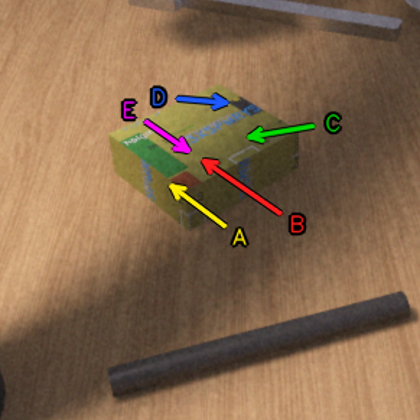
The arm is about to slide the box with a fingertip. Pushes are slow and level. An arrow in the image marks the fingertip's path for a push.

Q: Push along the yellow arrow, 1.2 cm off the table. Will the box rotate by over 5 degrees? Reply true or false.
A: true
